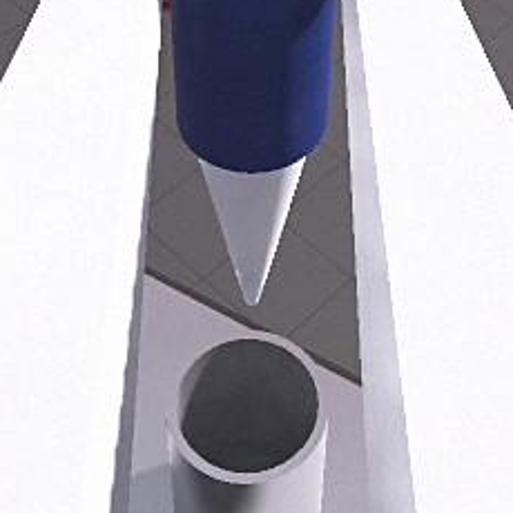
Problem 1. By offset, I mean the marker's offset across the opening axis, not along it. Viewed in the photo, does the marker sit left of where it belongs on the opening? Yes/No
No
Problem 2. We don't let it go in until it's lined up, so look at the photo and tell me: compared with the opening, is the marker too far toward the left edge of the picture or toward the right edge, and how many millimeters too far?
Toward the right edge, 1 mm
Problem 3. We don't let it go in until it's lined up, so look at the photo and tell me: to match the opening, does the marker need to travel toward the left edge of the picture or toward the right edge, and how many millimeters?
Toward the left edge, 1 mm
